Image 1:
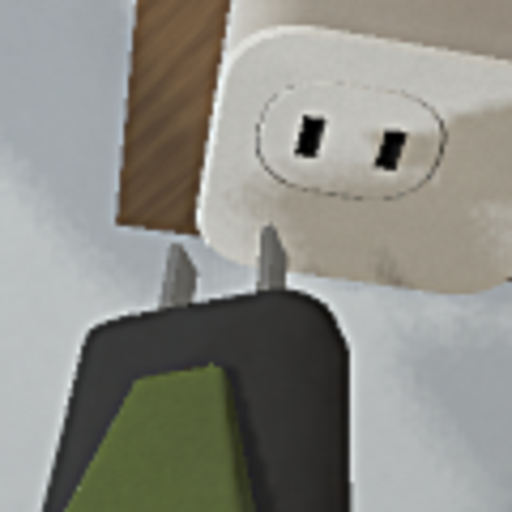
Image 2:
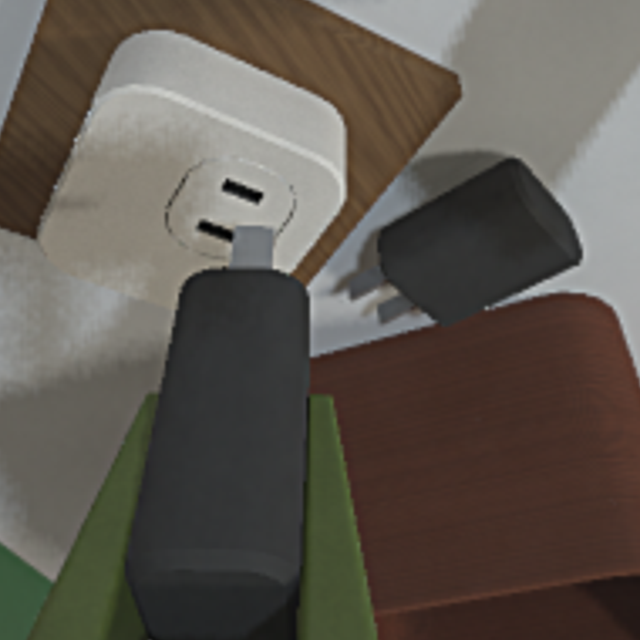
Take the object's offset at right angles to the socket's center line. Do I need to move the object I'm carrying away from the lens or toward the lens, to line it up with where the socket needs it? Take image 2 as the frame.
I need to move it away from the lens.
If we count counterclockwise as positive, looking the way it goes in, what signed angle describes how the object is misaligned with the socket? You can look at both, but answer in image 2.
28°
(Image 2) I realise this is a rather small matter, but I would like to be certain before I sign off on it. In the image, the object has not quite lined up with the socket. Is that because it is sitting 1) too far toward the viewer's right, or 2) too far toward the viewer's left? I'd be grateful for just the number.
1
